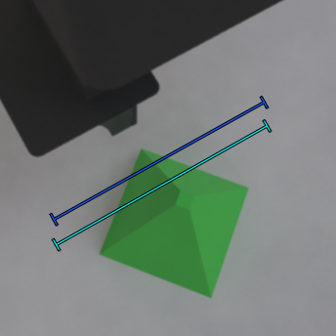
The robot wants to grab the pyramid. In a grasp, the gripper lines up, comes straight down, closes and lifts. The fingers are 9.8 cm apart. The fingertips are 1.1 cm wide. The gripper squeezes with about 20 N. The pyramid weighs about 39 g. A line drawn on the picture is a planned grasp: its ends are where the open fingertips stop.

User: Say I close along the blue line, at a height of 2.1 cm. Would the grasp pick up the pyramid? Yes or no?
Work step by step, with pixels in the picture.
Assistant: Open fingertips: (53, 219) and (264, 102)
Way in: clear.
The fingers overlap it by 0.6 cm from their tips.
They meet a corner or a slope.
That's too steep for friction to hold.
Answer: No
